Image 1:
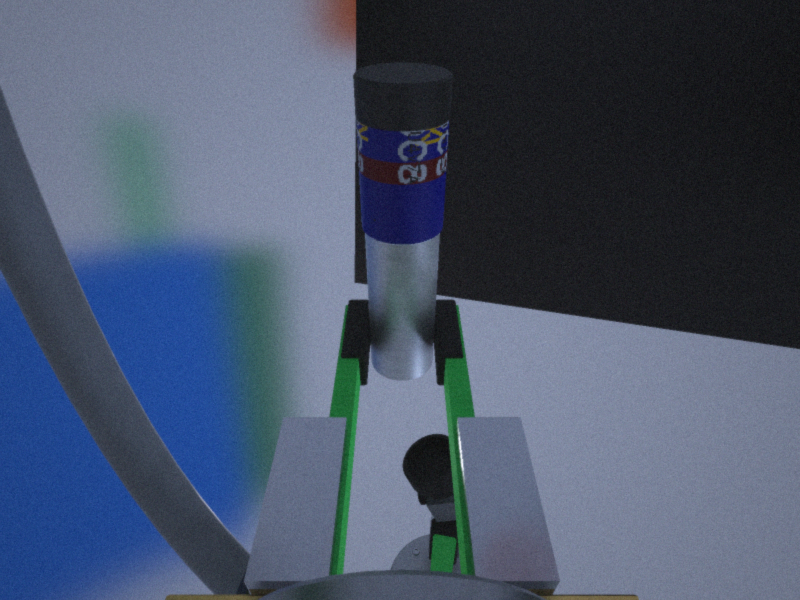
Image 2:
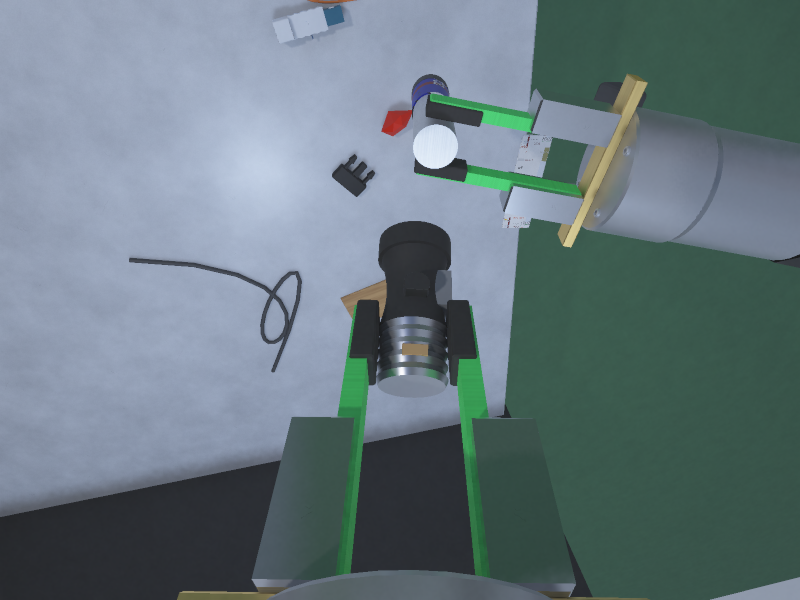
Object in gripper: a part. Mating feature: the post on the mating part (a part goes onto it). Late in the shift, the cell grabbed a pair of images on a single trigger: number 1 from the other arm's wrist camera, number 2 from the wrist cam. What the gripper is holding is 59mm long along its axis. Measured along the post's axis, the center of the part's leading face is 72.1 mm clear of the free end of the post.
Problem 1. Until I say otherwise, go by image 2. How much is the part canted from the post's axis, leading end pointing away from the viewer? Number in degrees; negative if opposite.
-22

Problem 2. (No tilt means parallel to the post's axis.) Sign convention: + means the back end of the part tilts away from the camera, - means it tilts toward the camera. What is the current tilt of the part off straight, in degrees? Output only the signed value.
+22

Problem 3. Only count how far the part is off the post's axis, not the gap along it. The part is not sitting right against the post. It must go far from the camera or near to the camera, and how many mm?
Near to the camera, by 10.9 mm.

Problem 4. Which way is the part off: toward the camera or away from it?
Away from the camera, 10.9 mm.

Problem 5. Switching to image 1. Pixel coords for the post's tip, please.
[402, 358]

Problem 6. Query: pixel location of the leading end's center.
[430, 458]

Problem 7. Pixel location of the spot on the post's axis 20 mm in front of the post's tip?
[401, 395]

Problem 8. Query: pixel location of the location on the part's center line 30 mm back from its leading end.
[450, 494]

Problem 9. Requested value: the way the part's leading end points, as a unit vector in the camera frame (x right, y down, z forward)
[-0.37, -0.77, -0.51]

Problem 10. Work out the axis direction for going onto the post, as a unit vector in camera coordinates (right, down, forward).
[0.00, -0.80, -0.60]

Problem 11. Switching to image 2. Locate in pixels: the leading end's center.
[415, 242]

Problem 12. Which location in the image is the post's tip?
[435, 147]

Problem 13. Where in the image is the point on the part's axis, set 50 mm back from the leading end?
[412, 360]

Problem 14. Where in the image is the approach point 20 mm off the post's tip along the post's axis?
[437, 162]

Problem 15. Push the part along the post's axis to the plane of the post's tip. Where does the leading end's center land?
[414, 169]

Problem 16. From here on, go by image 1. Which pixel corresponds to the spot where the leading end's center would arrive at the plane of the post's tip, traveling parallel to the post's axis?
[437, 343]

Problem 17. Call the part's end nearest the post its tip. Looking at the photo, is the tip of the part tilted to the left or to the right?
To the left.

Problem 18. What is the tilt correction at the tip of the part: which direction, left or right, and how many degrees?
Right, 22°

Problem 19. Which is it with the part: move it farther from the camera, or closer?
Move it closer to the camera, 8.7 mm.
